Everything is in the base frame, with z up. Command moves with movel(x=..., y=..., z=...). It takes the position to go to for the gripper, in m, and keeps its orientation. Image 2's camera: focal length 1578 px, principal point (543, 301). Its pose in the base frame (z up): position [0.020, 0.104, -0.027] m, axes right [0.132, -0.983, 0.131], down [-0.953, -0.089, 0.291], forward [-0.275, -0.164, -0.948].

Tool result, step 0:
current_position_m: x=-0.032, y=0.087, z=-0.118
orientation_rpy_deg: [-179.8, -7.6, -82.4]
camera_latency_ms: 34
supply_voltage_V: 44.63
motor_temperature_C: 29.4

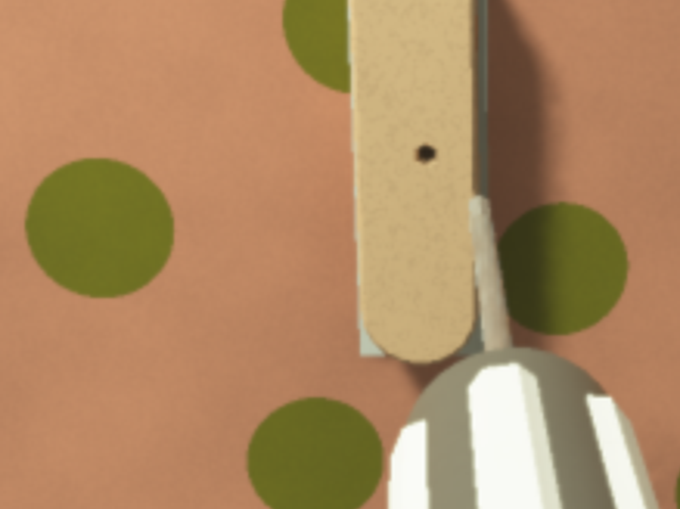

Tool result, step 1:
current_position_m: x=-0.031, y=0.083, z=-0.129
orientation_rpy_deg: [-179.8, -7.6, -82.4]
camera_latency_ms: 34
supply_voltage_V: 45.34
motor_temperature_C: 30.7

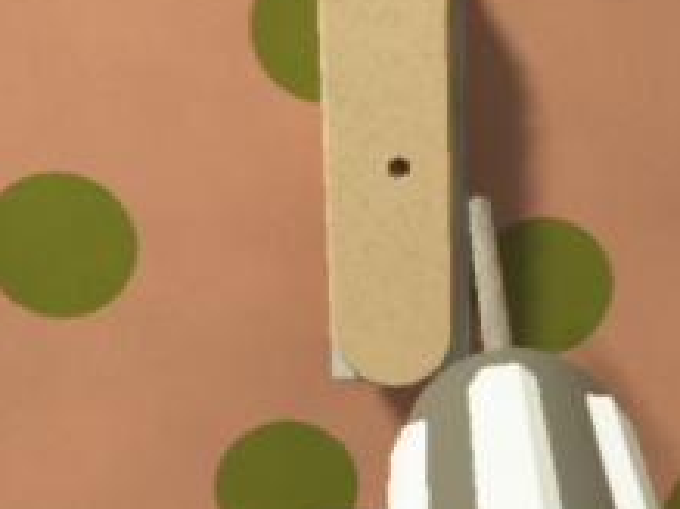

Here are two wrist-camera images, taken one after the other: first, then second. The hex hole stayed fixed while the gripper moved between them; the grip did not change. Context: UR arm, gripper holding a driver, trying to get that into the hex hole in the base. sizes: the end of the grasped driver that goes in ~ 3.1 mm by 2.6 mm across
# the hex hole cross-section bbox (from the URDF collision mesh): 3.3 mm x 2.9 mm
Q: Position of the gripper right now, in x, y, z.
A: x=-0.031, y=0.083, z=-0.129
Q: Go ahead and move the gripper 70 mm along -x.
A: movel(x=-0.101, y=0.083, z=-0.129)
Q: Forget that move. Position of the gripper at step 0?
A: x=-0.032, y=0.087, z=-0.118
